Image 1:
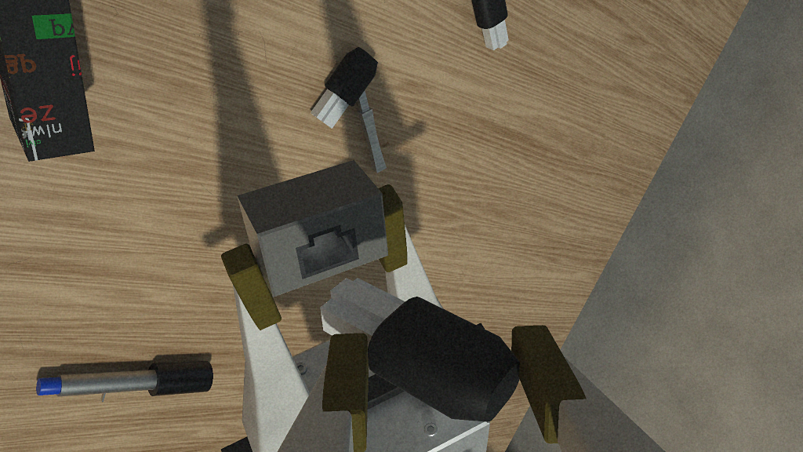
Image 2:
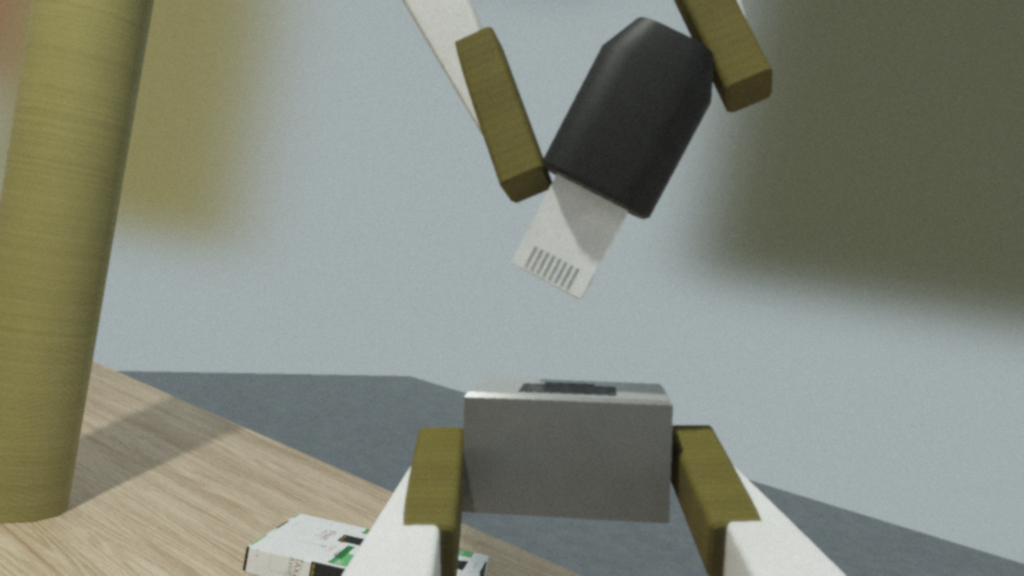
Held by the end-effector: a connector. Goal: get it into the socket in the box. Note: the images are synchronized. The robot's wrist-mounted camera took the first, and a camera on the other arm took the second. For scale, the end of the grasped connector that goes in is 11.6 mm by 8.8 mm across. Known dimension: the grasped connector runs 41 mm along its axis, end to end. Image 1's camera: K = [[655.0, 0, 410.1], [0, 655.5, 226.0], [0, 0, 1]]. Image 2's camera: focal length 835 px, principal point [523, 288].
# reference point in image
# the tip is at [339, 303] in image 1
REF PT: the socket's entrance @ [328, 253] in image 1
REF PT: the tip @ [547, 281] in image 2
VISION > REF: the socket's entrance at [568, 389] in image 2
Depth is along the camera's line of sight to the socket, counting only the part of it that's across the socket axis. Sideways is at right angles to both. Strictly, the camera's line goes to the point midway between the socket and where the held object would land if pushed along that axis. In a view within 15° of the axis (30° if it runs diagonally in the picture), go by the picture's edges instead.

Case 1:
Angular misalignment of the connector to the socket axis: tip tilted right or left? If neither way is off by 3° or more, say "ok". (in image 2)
left
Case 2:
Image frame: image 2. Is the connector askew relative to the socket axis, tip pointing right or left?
left
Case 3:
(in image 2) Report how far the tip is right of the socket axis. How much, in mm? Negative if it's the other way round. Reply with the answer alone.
-3.7
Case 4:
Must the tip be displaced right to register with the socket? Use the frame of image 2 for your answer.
yes
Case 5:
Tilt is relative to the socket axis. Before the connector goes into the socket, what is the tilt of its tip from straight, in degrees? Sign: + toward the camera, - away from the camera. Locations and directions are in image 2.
-2°
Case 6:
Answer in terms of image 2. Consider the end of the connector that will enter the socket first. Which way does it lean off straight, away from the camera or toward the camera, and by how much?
Away from the camera, 2°
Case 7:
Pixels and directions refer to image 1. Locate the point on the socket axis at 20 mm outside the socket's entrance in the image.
[362, 306]
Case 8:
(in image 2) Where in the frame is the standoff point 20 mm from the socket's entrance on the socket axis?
[572, 257]
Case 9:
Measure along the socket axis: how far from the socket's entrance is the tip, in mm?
16.3 mm
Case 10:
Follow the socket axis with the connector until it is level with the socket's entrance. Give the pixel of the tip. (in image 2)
[544, 388]
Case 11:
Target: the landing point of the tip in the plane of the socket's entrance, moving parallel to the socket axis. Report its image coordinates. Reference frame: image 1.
[313, 260]
